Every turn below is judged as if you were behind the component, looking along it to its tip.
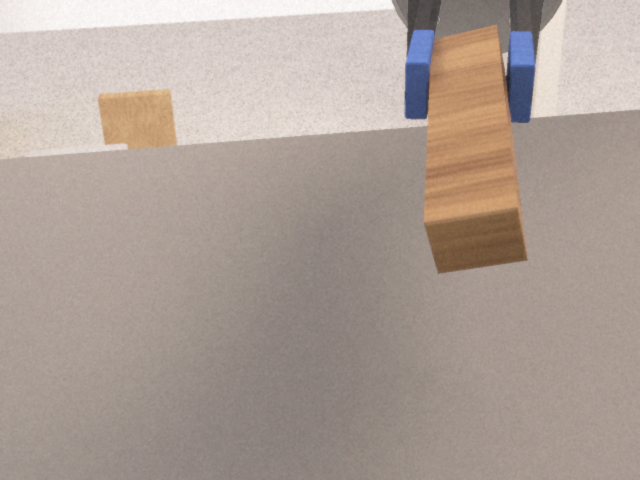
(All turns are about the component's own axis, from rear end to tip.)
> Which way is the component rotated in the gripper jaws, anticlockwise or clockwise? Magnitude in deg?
clockwise, 14°

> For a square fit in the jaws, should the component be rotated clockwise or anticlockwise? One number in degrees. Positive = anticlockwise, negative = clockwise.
14
